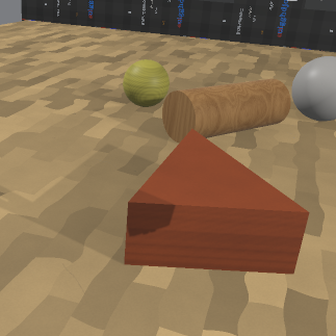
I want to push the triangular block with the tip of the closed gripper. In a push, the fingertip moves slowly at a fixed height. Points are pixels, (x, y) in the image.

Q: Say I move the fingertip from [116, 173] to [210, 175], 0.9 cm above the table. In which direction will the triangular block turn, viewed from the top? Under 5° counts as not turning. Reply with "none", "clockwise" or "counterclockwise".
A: clockwise
